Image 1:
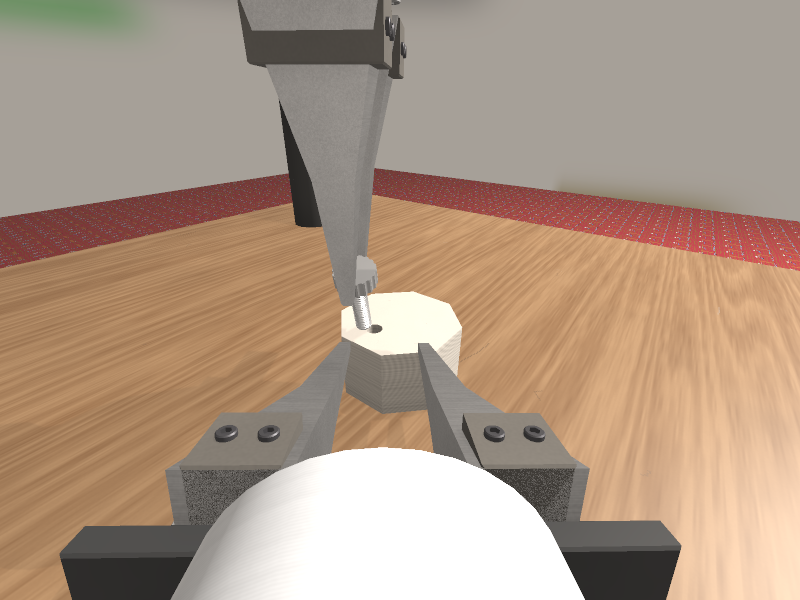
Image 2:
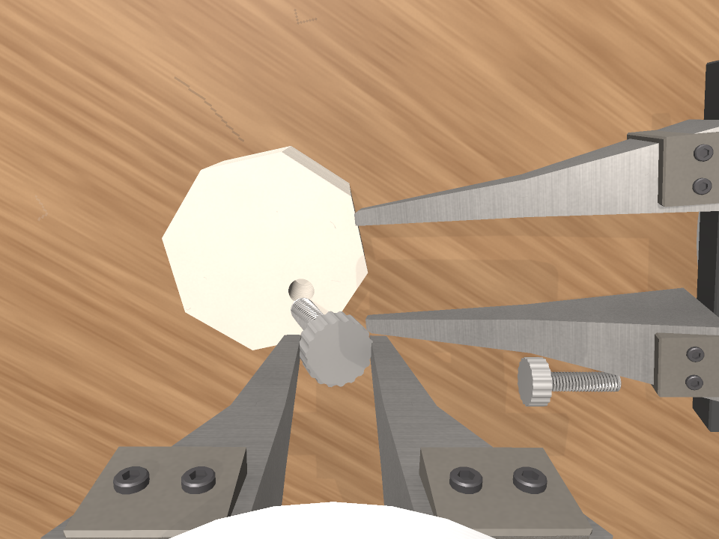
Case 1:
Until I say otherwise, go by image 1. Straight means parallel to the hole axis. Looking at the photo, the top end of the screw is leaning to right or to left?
left

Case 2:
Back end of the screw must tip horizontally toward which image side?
Right

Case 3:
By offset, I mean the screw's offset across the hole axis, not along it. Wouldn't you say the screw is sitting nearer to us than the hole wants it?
No

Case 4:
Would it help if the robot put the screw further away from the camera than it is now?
No

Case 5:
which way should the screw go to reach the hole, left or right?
right

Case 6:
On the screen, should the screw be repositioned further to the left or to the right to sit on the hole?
It should be repositioned further to the right.

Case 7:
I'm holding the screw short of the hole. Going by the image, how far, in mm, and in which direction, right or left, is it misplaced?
5.1 mm, left

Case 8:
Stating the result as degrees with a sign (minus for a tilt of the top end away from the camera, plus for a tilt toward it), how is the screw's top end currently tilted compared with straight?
+19°

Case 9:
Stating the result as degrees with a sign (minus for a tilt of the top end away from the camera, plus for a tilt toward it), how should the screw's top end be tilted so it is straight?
-19°
